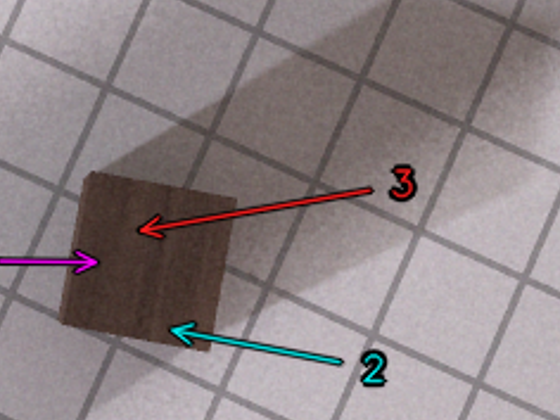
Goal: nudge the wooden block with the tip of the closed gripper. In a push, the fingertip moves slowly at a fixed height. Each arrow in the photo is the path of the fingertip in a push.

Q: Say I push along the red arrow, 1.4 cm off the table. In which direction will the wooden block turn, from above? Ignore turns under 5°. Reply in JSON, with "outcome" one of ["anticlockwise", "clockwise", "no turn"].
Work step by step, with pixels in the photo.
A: The push goes from [370, 190] to [141, 230].
In the photo, it goes mostly left.
The center of mass is at [143, 261].
The push's line passes above the center of mass.
Pushing left, above the center of mass, turns it counterclockwise.
Answer: {"outcome": "anticlockwise"}
